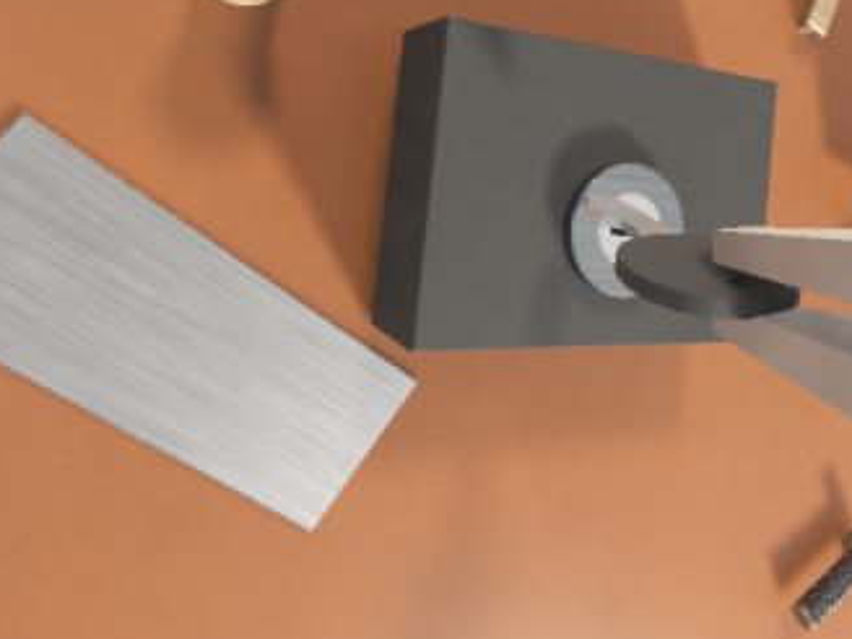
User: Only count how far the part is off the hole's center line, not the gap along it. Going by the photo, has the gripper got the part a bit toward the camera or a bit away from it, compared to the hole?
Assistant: A bit toward the camera, 15.4 mm.

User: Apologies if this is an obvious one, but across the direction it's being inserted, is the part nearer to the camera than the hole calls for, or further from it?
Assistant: nearer

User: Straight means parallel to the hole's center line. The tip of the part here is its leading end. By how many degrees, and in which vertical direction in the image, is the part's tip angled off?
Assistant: 13° up

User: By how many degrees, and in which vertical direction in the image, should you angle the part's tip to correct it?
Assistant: 13° down

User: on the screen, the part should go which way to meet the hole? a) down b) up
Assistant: a

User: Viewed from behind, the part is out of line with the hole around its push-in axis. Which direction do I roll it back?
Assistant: Clockwise

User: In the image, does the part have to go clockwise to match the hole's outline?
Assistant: Yes.

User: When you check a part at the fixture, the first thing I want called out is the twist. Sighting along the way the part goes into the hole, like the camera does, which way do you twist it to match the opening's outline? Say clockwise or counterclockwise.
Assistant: clockwise
